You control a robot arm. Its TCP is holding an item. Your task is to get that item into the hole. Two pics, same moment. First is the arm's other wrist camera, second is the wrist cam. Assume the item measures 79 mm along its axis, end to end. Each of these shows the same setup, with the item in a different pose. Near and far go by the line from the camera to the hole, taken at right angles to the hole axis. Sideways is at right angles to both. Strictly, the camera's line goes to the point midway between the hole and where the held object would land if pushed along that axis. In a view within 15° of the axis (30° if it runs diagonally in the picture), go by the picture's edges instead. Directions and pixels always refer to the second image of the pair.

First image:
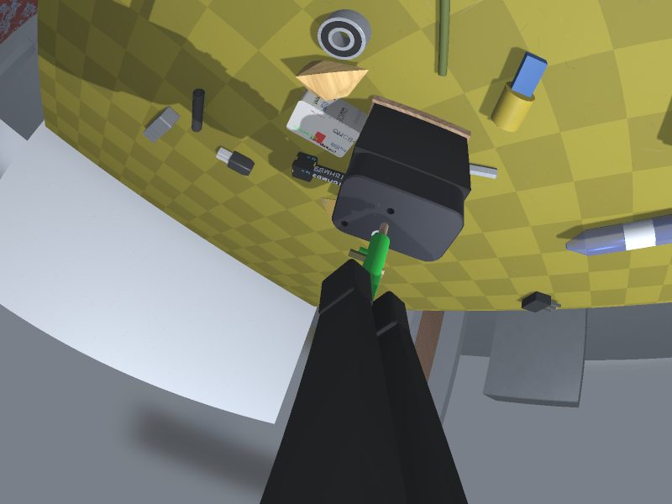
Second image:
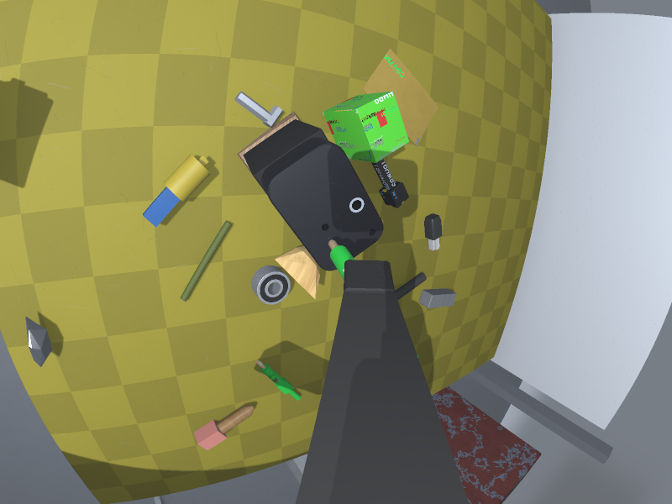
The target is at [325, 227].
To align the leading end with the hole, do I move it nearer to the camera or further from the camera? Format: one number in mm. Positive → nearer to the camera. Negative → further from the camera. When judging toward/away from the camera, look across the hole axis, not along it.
1.3

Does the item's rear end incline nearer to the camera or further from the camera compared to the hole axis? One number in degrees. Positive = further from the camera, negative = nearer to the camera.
1

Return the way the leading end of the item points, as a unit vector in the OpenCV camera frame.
[-0.32, -0.50, 0.80]

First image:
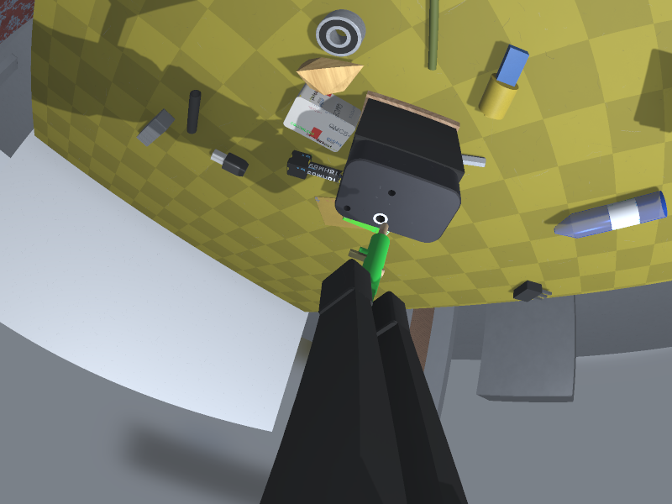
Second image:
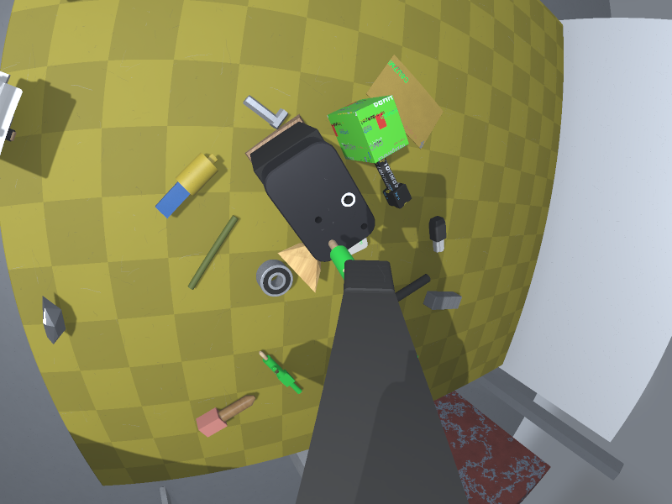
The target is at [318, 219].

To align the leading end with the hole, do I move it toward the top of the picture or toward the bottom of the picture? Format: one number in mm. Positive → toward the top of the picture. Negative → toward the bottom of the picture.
1.4

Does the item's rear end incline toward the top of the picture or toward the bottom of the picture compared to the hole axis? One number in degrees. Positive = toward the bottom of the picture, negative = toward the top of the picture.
4

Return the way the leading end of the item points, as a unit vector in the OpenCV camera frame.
[-0.32, -0.50, 0.80]

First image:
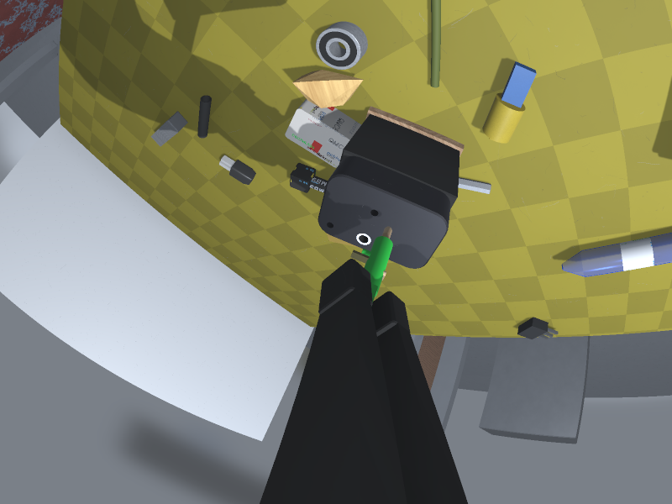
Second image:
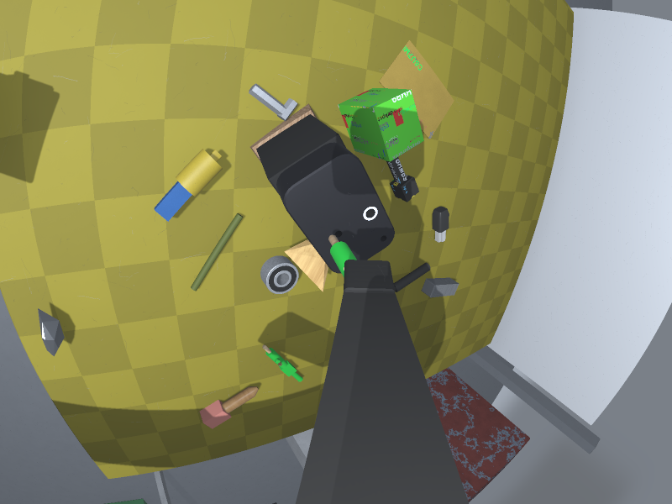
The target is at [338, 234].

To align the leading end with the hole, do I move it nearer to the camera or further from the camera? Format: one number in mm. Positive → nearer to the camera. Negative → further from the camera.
-9.3

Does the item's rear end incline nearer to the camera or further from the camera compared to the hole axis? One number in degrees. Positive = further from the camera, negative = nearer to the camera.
0

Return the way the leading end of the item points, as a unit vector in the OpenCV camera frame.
[-0.32, -0.55, 0.77]

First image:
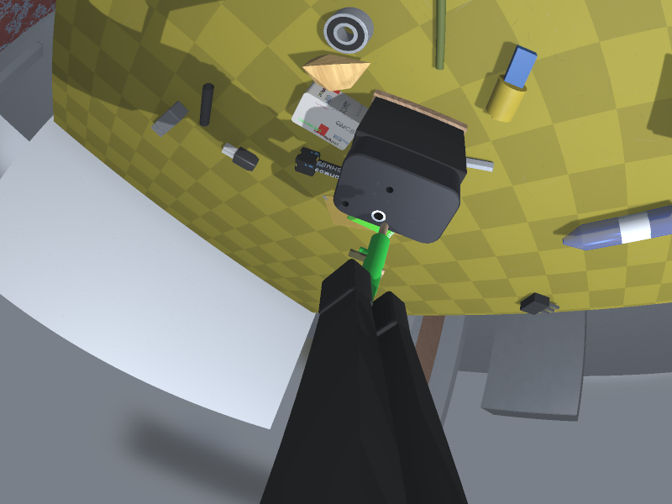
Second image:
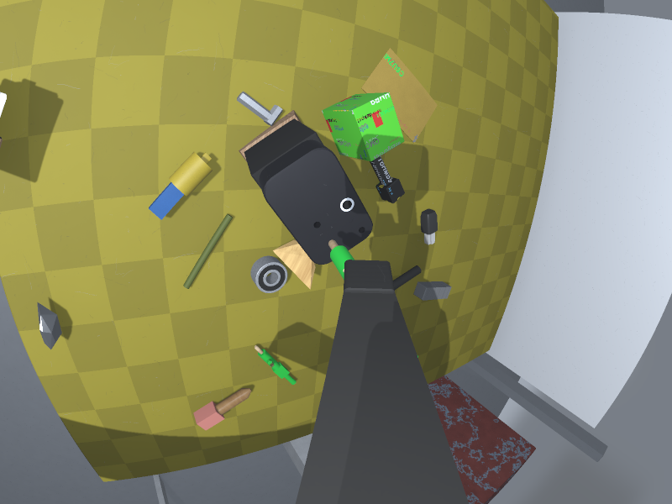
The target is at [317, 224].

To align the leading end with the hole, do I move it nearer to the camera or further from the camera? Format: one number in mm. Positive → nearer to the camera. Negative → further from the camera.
-2.7

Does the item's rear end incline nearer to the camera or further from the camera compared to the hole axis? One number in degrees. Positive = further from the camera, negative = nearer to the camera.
0

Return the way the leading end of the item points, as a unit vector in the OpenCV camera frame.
[-0.32, -0.50, 0.80]

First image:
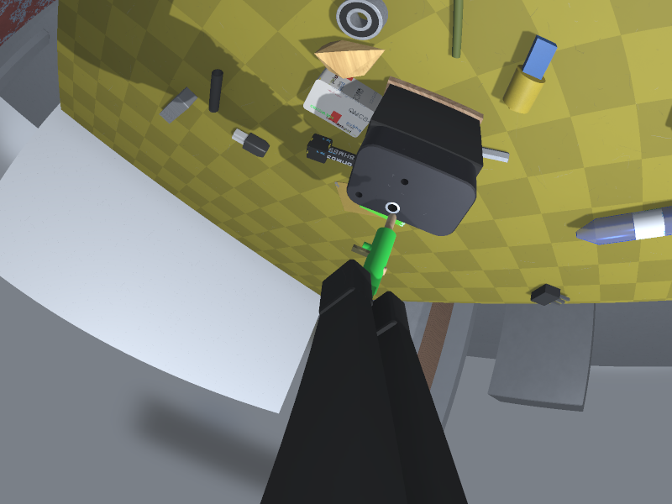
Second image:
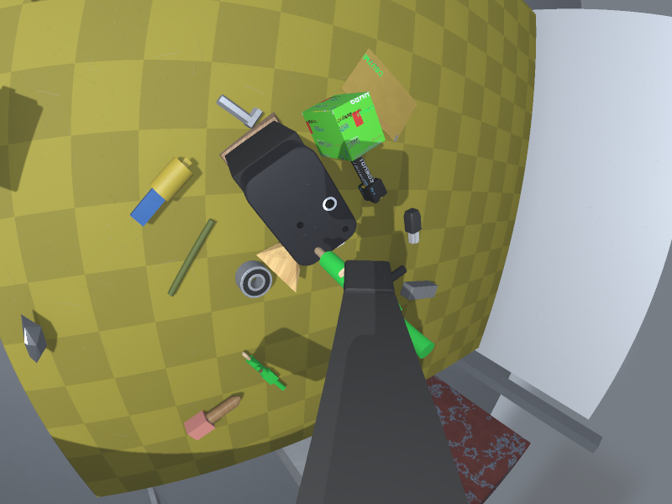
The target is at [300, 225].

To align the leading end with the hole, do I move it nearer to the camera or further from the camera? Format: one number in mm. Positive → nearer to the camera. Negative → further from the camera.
1.0

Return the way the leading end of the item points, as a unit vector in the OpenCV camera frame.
[-0.49, -0.42, 0.77]
